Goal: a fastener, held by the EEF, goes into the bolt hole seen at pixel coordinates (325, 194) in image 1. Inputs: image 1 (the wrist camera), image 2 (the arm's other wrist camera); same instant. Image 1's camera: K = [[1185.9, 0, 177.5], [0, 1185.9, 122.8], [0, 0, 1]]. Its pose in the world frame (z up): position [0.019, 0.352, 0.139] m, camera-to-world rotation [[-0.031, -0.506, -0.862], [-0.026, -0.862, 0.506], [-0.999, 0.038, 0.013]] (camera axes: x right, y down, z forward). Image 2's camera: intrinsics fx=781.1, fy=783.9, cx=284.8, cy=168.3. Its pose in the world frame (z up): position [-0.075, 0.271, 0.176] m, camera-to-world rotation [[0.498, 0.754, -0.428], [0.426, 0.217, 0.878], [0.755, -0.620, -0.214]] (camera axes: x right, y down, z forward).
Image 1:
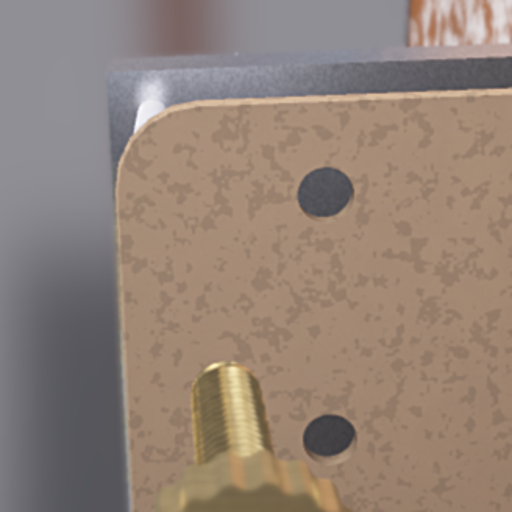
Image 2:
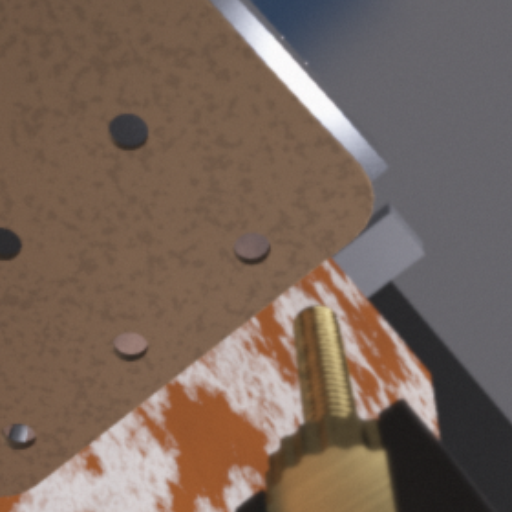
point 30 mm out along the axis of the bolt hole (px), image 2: x=259, y=325
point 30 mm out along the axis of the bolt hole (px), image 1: x=353, y=253

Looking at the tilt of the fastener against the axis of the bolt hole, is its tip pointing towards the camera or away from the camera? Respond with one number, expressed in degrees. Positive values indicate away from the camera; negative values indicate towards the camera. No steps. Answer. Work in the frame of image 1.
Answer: -1.2
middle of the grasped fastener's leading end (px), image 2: x=315, y=323
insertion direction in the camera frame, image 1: [0.01, -0.19, 0.98]
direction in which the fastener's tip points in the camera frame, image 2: [-0.06, -0.42, 0.90]

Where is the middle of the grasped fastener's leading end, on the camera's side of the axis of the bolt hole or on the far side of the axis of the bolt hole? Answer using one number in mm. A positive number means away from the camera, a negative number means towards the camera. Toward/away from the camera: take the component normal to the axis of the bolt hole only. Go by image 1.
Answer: +3.9

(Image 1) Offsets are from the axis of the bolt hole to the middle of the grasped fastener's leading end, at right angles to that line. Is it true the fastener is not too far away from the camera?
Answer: No

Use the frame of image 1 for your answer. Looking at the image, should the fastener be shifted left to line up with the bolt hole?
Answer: No

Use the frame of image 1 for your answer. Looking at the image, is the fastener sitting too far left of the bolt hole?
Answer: Yes

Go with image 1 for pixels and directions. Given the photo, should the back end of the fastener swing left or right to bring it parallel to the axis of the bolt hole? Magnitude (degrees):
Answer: 1.1 deg left
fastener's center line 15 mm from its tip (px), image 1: x=234, y=458
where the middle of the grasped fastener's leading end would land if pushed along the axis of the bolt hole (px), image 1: x=214, y=248
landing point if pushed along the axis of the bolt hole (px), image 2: x=286, y=181
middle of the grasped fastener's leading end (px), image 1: x=225, y=393
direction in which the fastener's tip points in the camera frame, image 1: [-0.02, -0.21, 0.98]
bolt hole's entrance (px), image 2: x=252, y=249

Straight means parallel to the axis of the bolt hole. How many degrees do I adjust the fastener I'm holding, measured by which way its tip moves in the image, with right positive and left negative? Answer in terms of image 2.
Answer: -1.7°

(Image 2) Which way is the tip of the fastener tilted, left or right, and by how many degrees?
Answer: Right, 1.7 degrees

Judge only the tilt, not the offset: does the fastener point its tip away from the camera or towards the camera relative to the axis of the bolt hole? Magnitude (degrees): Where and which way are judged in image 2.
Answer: 0.0 deg
